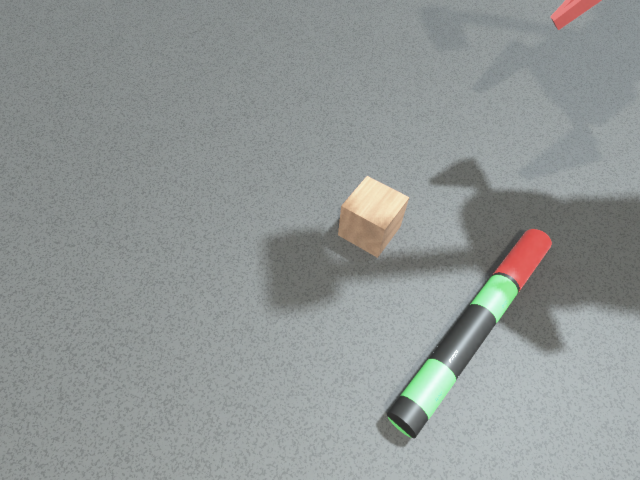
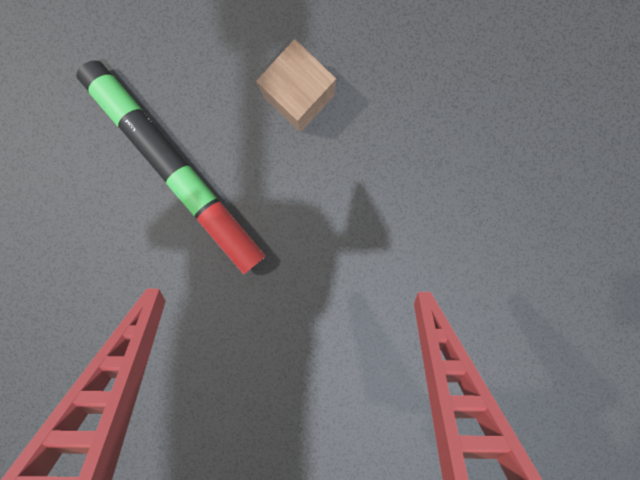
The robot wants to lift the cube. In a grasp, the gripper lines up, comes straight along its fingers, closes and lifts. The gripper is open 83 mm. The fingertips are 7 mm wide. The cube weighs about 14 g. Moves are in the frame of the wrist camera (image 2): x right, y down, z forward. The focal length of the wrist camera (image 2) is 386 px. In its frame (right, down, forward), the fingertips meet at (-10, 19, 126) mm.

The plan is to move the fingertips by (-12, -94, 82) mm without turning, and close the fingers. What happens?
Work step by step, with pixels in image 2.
Open fingertips: (201, 98) and (355, 100)
Their height above the table: 13 mm
Way in: clear.
The fingers overlap it by 21 mm from their tips.
They meet a corner or a slope.
That's too steep for friction to hold.
Answer: It slips out as the fingers close.

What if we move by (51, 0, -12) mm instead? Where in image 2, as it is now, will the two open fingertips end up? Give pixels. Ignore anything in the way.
(318, 301) and (599, 304)

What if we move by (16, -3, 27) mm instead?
(231, 277) and (439, 280)

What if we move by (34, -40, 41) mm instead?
(278, 189) and (469, 191)

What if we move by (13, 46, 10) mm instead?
(212, 419) and (446, 422)

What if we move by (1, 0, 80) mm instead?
(224, 273) and (380, 275)

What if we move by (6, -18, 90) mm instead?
(238, 240) and (386, 242)

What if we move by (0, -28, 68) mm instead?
(217, 221) and (382, 222)

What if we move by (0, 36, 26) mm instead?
(189, 375) and (399, 378)
